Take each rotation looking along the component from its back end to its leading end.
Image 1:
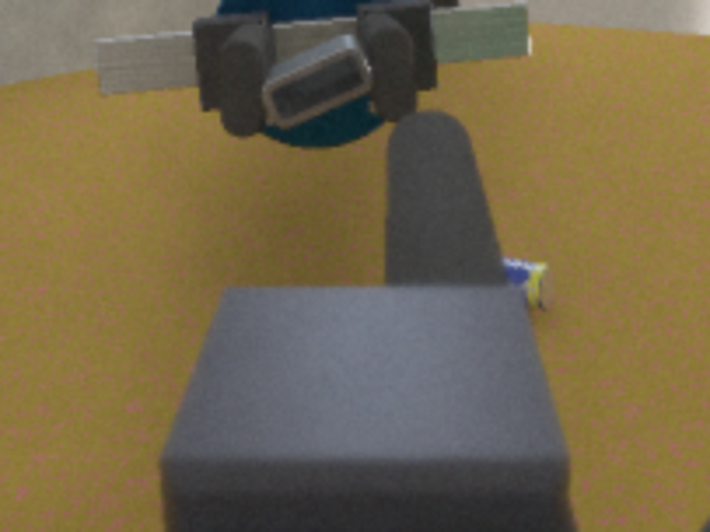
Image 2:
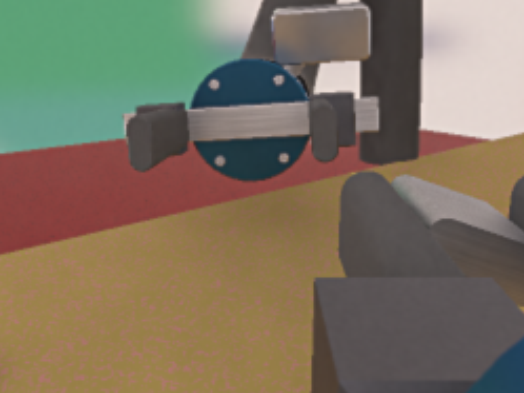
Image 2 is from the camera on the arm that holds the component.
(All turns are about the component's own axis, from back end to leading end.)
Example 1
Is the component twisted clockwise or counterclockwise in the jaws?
clockwise
